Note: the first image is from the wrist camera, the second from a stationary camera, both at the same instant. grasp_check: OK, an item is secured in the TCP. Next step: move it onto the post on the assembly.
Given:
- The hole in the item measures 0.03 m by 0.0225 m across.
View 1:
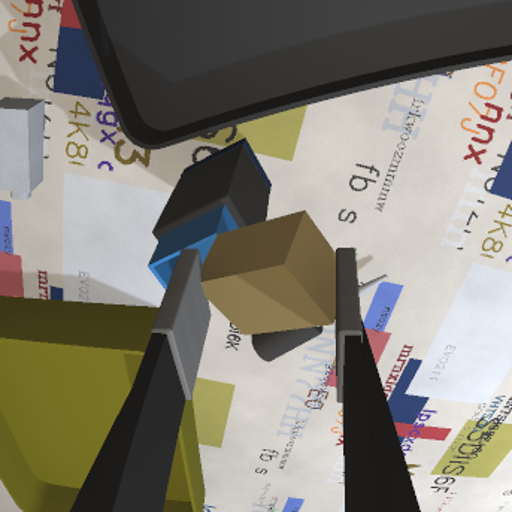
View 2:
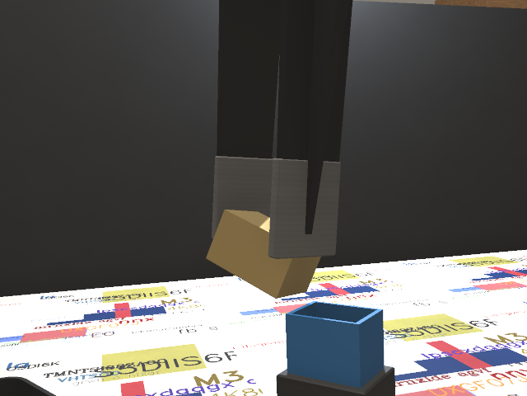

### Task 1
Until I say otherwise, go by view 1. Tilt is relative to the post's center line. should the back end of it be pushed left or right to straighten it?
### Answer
right

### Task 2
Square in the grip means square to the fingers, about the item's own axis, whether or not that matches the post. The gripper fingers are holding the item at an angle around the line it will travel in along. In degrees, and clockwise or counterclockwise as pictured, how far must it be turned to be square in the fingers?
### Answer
30 degrees, clockwise

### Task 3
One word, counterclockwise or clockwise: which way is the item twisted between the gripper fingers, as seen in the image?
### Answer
counterclockwise

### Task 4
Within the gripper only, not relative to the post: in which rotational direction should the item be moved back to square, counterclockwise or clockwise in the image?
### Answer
Clockwise

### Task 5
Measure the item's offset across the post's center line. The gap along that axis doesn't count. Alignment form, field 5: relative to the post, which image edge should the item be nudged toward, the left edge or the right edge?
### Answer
Left edge

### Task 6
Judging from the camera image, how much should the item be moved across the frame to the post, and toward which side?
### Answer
26.2 mm toward the left

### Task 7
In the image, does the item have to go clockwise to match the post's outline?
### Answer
Yes.

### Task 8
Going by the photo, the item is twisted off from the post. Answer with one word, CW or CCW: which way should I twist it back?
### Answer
CW

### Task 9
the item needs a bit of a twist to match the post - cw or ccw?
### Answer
cw

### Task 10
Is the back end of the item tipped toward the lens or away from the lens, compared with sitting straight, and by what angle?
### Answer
Away from the lens, 21°

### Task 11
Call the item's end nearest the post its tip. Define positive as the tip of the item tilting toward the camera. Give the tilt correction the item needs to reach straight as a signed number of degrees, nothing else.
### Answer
-21

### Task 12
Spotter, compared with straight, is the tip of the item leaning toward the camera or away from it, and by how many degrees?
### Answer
Toward the camera, 21°

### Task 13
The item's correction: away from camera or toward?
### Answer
Away from the camera.
